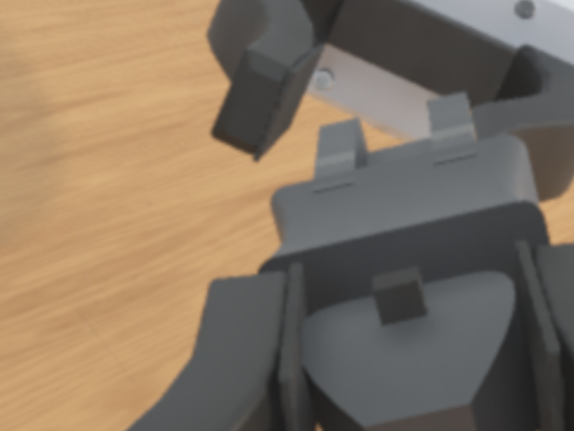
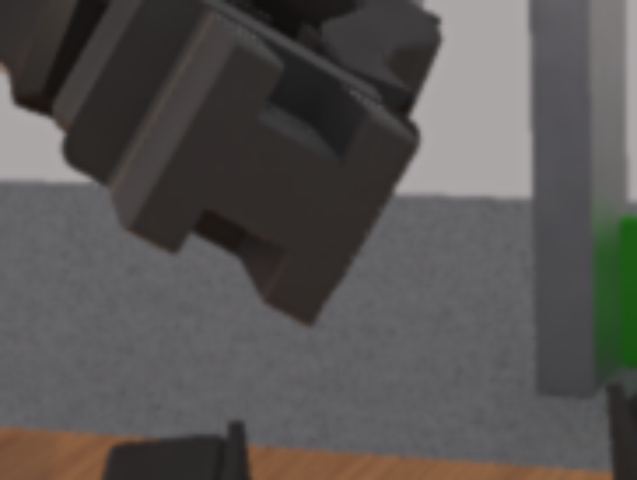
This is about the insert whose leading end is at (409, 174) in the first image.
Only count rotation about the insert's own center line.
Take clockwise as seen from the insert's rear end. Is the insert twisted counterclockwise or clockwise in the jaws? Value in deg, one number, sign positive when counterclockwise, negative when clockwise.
+8

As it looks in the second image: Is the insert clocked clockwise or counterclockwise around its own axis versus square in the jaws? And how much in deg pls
8 deg clockwise

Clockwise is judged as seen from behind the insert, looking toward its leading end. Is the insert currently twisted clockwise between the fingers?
No

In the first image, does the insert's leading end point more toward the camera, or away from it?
Away

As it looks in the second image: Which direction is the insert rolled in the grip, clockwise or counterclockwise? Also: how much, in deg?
8 deg clockwise
